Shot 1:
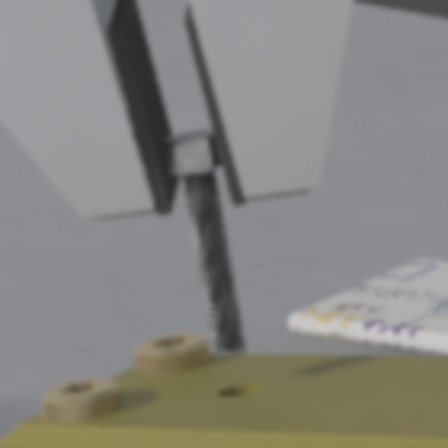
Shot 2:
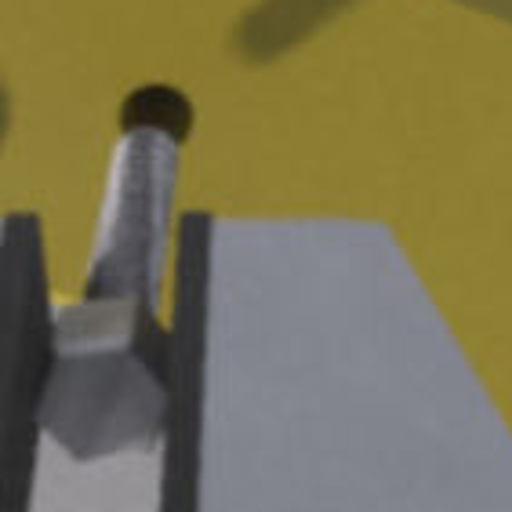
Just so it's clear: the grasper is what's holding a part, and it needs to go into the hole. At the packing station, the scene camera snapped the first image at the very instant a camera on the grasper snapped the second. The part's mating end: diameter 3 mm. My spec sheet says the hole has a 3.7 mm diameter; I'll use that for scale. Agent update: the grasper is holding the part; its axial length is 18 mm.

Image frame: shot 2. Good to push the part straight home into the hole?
Yes. It's lined up and straight, so push it straight in.
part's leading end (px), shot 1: [229, 351]
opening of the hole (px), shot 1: [239, 390]
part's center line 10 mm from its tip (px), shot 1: [209, 233]
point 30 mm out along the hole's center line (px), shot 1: [185, 32]
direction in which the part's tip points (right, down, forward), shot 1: [0.16, 0.95, 0.28]
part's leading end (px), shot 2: [146, 155]
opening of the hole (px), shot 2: [156, 118]
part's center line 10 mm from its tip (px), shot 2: [125, 274]
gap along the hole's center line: 0.34 cm
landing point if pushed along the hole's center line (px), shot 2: [150, 121]
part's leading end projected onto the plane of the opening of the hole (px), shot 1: [235, 391]
